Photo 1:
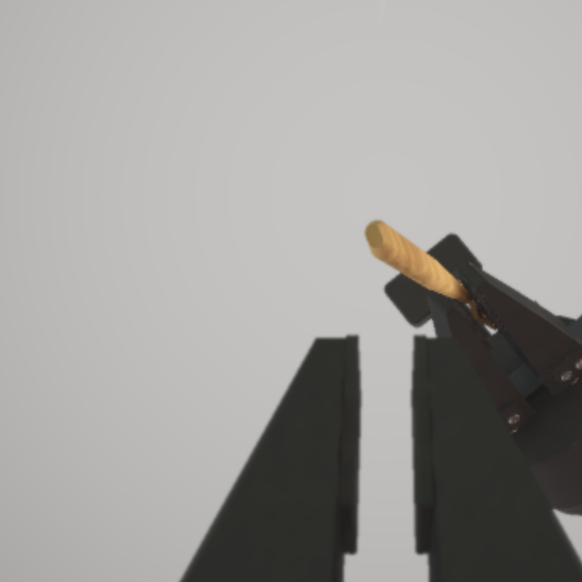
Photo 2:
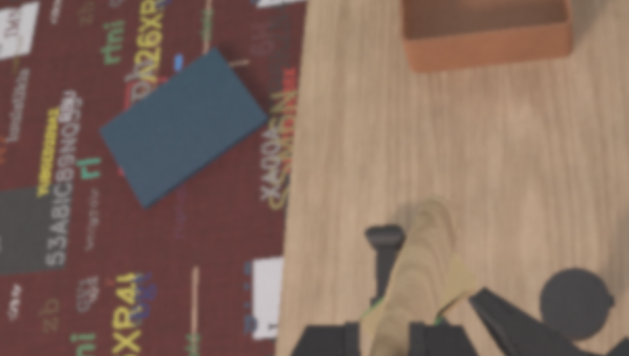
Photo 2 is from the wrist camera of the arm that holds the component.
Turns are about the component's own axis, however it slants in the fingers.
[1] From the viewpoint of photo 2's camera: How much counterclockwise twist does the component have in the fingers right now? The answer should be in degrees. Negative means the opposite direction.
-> 16
